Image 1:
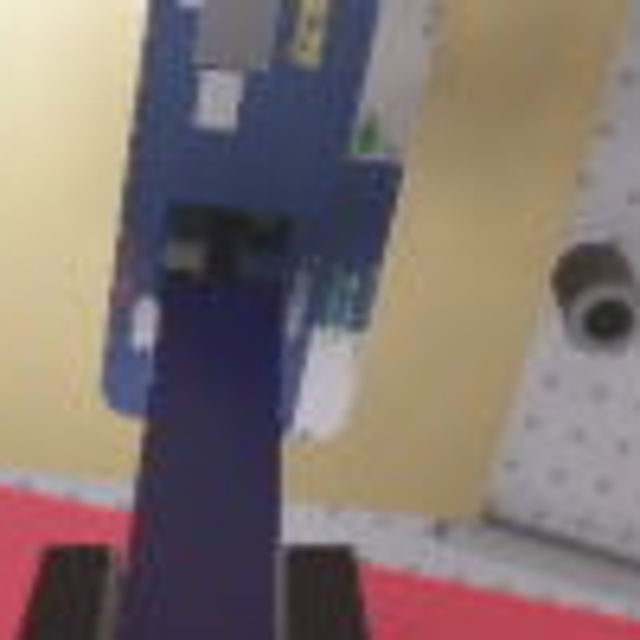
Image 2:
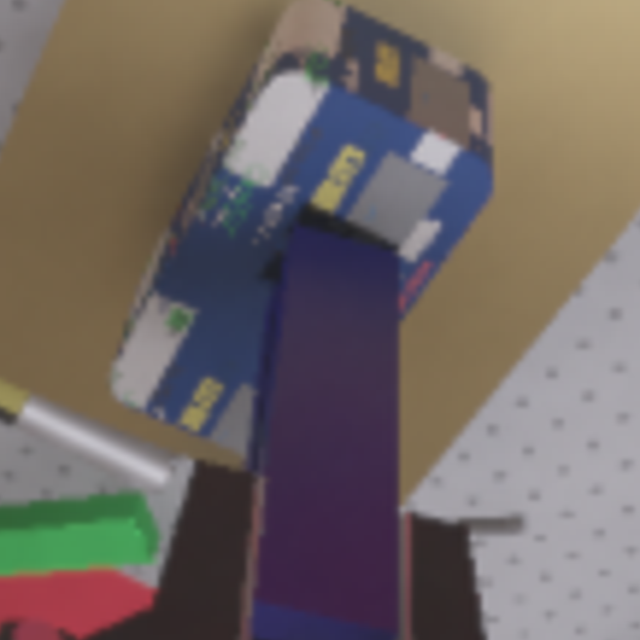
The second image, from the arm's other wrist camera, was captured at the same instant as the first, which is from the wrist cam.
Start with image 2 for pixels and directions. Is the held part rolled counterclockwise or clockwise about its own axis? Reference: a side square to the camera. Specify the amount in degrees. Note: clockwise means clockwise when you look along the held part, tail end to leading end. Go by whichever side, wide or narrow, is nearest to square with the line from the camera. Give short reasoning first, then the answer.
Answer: Across its leading end, its midline runs from [279, 267] to [382, 295]
Square to the camera, that would run from [277, 278] to [384, 285]
So it's rolled about 13° clockwise
Answer: Clockwise, 13°
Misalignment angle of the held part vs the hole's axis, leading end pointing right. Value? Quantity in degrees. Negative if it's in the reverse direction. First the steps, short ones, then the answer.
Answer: Leading end at [331, 281]
50 mm back along its center line: [316, 494]
If it were straight, that would be at [299, 504]
The difference has a component of 14.6 px right
At about 7.76 px/mm, that's 14.6 / 7.76 = 1.9 mm
Its tail end leans asin(1.9 / 50) = 2° that way, so its leading end points left
Answer: -2
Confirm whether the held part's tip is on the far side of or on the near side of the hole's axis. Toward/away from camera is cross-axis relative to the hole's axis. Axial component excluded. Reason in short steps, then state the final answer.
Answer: Image 2: leading end at [331, 281], hole at [329, 265]
Image 1: leading end at [224, 332], hole at [222, 263]
Let g be the gap along the axis, d the offset away from image 2's camera, and s the offset to the right in image 2
s ≈ 0.6 mm
In image 2 it looks 2.6 mm out along the axis: 0.58 g + 0.82 d = 2.6
In image 1 it looks 10.0 mm out along the axis: 0.47 g - 0.86 d + 0.21 s = 10.0
Solving: g = 11.7 mm, d = -5.1 mm
Answer: Near side
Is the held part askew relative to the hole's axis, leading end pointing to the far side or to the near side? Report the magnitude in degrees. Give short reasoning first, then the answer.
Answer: If it were straight, the held part would be seen about 36° from end-on
It's seen about 33° from end-on
Its tail end leans 36 - 33 = 3° to the near side, so its leading end points to the far side
Answer: Far side, 3°
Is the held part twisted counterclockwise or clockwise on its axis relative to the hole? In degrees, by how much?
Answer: Counterclockwise, 10°
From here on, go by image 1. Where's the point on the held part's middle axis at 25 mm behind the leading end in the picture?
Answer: [216, 438]
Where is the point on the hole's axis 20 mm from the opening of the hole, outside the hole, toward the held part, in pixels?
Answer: [219, 331]
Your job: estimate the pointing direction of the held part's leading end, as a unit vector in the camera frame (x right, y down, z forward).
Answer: [-0.01, -0.65, 0.76]
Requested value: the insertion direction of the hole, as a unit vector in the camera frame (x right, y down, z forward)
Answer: [-0.04, -0.61, 0.79]
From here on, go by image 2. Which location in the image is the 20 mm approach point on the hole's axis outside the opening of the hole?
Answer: [319, 337]
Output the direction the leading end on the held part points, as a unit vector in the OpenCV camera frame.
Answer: [-0.01, -0.65, 0.76]
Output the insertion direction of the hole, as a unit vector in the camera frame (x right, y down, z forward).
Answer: [0.03, -0.68, 0.73]
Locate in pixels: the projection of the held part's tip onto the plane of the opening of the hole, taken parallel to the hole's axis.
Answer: [337, 240]
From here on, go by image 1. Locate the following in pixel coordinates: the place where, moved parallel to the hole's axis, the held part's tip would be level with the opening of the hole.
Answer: [225, 293]
